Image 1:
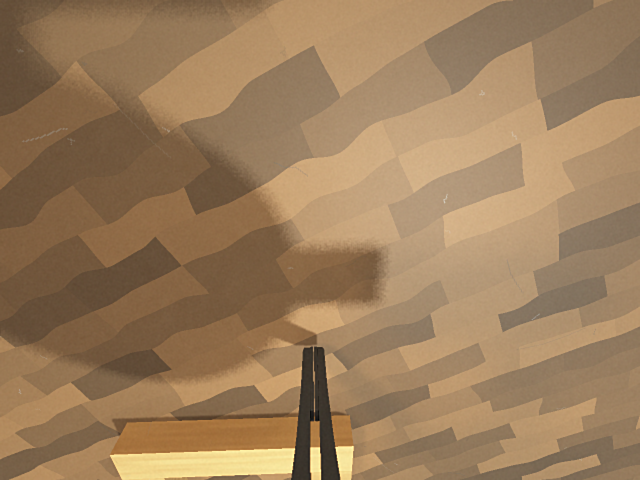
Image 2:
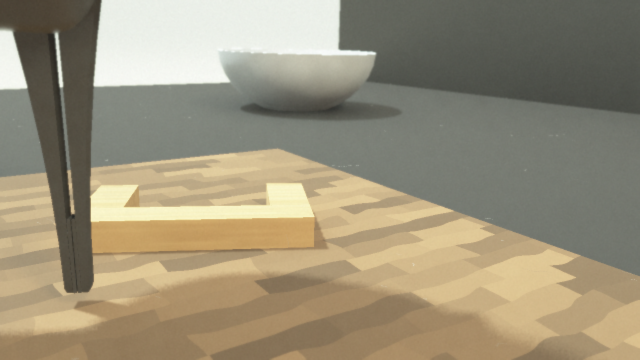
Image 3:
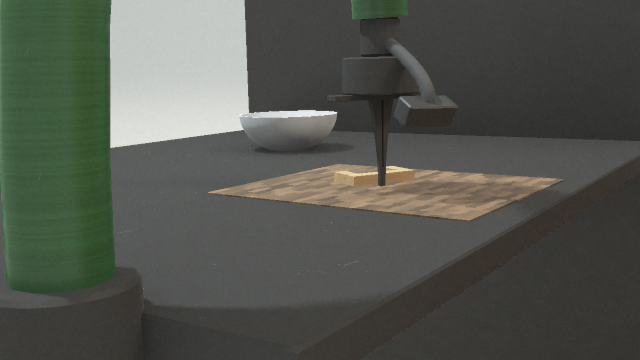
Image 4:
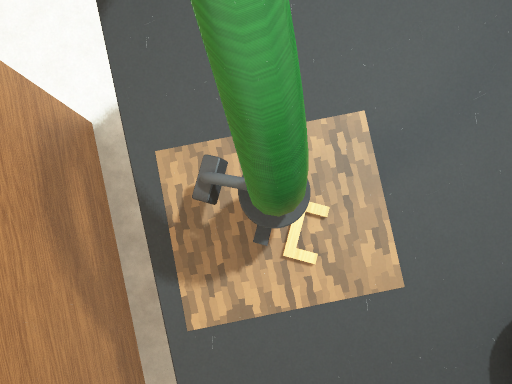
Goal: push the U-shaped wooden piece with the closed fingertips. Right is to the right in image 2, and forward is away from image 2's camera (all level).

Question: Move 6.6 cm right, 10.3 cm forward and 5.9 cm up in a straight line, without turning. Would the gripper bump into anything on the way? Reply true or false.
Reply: false
